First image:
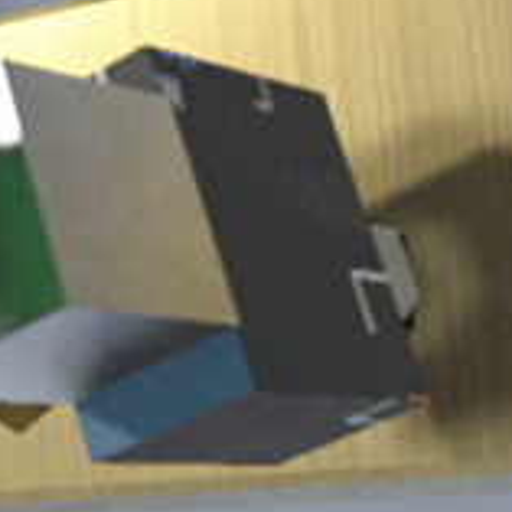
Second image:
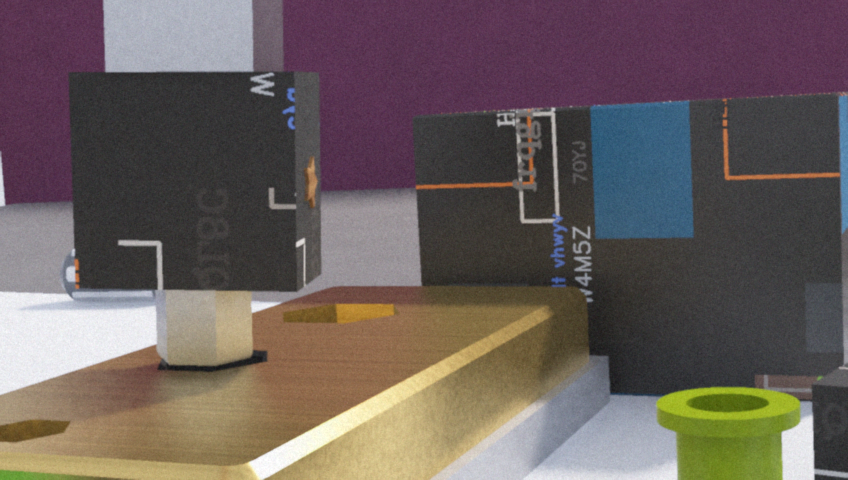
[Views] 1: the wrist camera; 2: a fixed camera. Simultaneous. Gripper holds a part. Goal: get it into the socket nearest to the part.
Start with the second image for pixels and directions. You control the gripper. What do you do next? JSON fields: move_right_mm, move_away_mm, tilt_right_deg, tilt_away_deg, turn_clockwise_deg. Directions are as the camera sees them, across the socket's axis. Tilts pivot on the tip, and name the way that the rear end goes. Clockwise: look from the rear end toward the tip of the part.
{"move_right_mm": 1.3, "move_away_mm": 2.4, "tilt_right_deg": -3, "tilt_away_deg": 1, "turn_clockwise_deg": 16}
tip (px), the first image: (358, 287)
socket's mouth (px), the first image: (340, 291)
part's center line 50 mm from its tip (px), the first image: (64, 244)
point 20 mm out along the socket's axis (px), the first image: (238, 288)
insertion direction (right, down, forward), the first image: [0.62, 0.06, 0.78]
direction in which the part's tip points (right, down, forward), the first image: [0.63, 0.11, 0.77]
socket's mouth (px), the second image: (213, 360)
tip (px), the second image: (204, 356)
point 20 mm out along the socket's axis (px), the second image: (204, 229)
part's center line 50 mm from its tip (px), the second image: (197, 19)
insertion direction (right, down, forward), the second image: [0.05, 0.99, 0.10]
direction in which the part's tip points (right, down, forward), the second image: [0.00, 0.99, 0.11]
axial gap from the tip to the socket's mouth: 1.1 mm
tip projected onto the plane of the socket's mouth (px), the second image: (205, 363)
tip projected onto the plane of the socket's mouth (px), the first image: (363, 287)
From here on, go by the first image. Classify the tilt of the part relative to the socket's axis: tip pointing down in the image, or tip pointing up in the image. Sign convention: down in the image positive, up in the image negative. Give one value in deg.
3.0
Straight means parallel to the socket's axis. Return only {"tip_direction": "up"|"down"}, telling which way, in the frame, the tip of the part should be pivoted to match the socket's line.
{"tip_direction": "up"}
